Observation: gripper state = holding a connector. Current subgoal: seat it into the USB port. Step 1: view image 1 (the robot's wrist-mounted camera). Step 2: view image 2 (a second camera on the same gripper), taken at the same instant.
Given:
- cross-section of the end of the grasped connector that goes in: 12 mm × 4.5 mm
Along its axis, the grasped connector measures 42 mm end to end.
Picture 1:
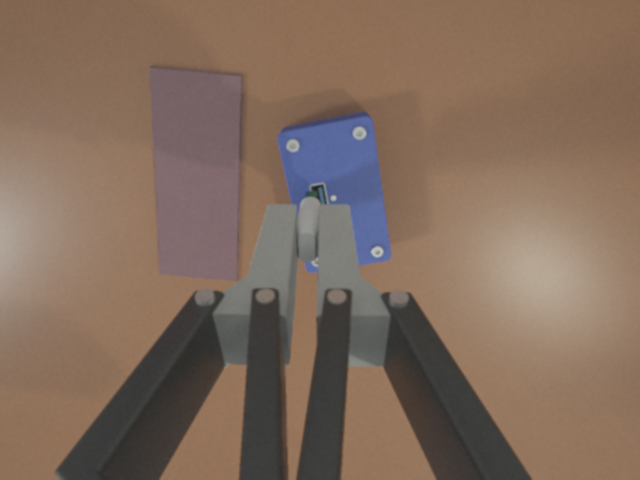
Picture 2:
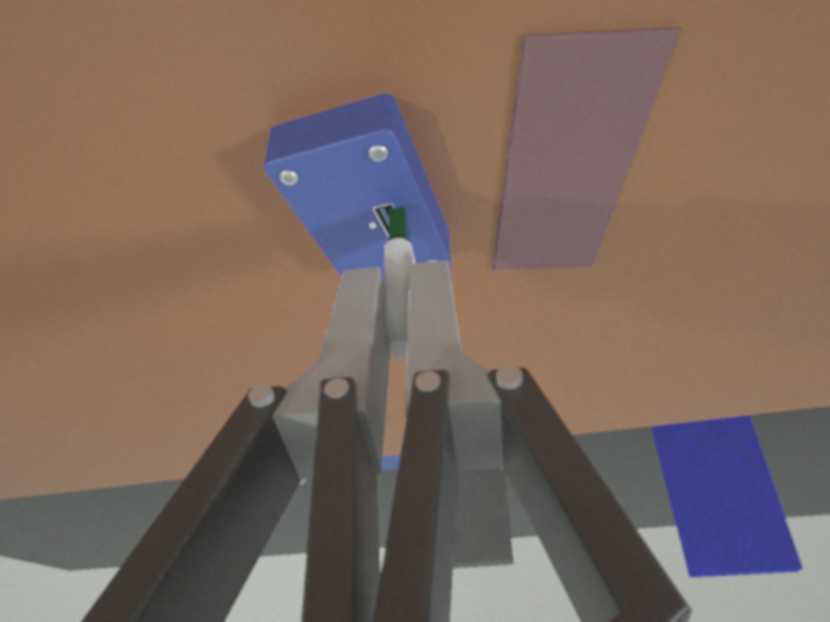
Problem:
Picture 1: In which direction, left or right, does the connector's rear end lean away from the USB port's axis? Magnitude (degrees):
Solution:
0°
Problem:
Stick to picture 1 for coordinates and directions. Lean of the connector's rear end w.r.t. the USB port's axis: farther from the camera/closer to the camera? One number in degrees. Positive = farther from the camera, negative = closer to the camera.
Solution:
0
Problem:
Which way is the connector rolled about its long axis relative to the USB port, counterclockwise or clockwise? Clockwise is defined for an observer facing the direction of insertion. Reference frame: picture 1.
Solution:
clockwise
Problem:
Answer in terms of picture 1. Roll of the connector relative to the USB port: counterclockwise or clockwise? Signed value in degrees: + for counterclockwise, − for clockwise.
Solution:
-10
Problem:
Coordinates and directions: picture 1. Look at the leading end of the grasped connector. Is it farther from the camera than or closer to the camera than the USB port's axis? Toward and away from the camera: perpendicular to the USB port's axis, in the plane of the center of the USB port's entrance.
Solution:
farther
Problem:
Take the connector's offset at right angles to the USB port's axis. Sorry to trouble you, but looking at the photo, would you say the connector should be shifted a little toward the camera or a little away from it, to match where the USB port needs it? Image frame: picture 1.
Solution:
toward
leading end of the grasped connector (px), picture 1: (311,205)
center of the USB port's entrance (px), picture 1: (319,200)
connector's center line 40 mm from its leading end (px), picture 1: (307,245)
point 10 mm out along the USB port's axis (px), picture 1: (319,208)
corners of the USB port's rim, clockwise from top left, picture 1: (310,186), (323,183), (329,214), (316,216)
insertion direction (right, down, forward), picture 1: [0.04, -0.39, 0.92]
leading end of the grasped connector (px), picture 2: (400,221)
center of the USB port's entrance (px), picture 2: (390,220)
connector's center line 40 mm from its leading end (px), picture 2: (401,344)
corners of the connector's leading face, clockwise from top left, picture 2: (388,208), (404,206), (410,234), (395,236)
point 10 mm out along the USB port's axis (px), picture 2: (390,247)
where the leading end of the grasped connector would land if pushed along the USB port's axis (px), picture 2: (399,215)
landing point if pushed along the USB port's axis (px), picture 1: (312,204)
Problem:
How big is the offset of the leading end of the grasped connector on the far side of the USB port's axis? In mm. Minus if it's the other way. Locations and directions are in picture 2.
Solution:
-2.0
